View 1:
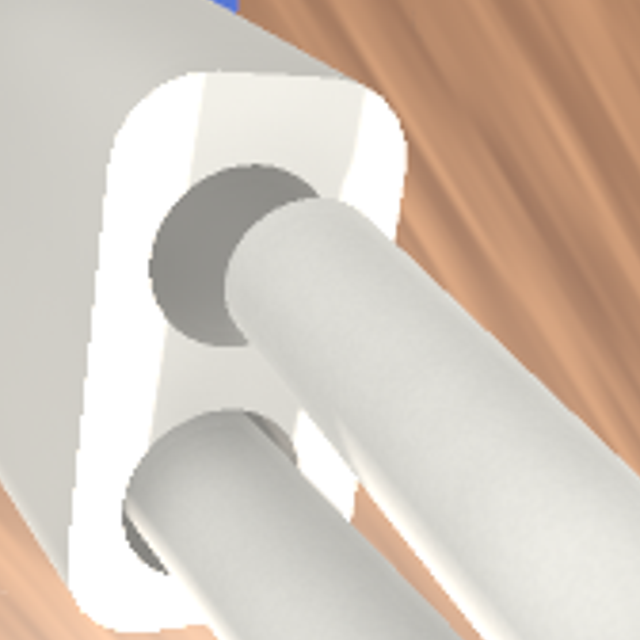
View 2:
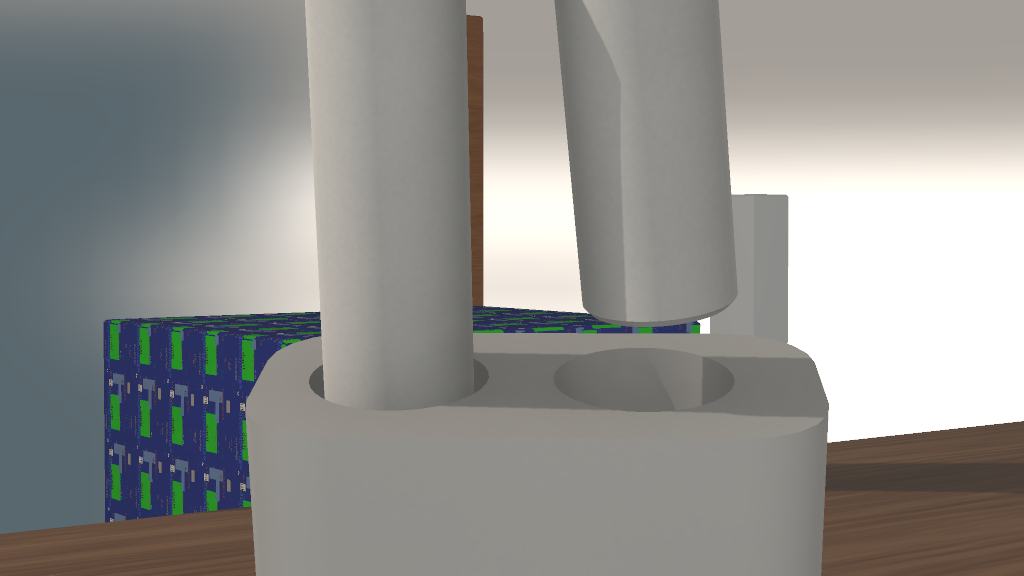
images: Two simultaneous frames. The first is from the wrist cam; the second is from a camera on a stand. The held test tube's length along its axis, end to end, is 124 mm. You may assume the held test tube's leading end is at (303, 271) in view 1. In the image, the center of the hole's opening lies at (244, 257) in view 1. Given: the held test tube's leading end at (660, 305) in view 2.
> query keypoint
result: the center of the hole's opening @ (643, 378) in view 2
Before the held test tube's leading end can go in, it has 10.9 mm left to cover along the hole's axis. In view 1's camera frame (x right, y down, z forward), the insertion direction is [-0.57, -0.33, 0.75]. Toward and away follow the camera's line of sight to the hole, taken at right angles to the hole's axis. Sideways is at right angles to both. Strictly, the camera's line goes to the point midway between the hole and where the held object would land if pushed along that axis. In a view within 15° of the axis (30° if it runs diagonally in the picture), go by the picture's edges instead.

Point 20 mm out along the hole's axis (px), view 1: (313, 315)
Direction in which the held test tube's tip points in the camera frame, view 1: [-0.54, -0.41, 0.74]
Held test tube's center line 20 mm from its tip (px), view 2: (648, 151)
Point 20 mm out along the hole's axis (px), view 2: (645, 230)
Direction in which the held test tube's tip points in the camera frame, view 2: [0.10, 0.96, 0.28]
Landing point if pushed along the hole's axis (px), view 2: (659, 385)
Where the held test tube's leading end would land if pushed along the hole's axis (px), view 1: (266, 241)
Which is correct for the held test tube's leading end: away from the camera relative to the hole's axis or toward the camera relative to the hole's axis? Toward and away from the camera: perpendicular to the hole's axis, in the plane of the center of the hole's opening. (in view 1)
Away
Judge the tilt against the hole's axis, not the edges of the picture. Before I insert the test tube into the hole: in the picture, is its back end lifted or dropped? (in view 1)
Dropped
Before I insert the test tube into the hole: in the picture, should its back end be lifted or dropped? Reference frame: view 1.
Lifted
